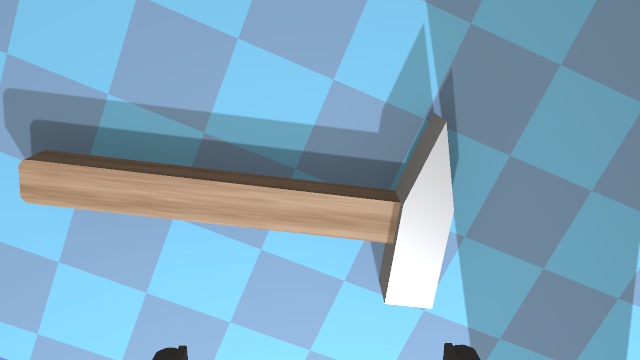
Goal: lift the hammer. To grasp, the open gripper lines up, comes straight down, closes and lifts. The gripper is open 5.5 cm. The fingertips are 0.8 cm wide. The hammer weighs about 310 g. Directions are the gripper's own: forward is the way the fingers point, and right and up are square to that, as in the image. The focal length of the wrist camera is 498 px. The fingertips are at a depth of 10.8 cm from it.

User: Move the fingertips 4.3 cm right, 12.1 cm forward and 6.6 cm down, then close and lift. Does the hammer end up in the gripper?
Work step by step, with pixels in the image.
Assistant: Open fingertips: (346, 312) and (458, 311)
Their height above the table: 1.4 cm
Way in: clear.
Between the pads: nothing. They close 0.3 cm to the side of it.
Answer: No.
